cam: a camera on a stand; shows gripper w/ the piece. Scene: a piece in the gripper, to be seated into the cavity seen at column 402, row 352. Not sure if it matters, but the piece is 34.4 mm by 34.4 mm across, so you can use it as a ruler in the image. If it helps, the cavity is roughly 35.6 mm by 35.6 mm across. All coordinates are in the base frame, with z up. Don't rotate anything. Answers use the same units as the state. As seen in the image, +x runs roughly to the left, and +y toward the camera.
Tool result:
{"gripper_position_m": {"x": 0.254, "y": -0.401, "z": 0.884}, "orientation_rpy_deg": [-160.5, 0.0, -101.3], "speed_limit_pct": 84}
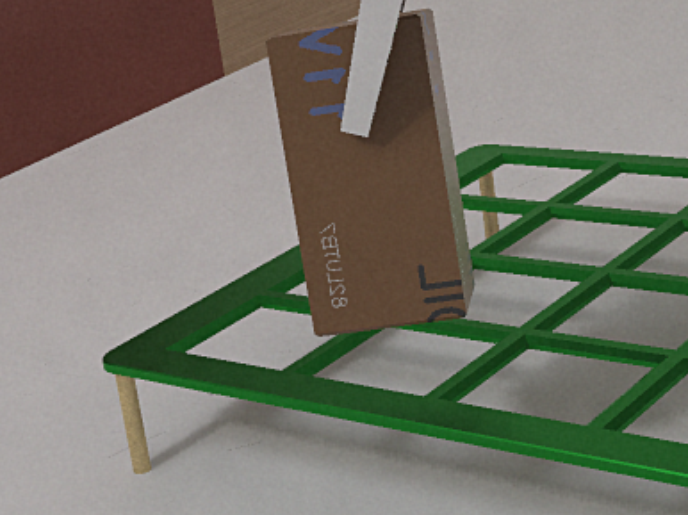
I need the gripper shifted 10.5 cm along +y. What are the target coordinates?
{"x": 0.254, "y": -0.296, "z": 0.884}
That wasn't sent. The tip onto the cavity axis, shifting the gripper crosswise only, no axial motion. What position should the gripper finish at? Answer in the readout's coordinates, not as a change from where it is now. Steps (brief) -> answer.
Now at {"x": 0.254, "y": -0.401, "z": 0.884}
Move by {"x": -0.002, "y": -0.024, "z": 0.000}
x: 0.254 - 0.002 = 0.252
y: -0.401 - 0.024 = -0.425
z: 0.884 + 0.000 = 0.884
Answer: {"x": 0.252, "y": -0.425, "z": 0.884}
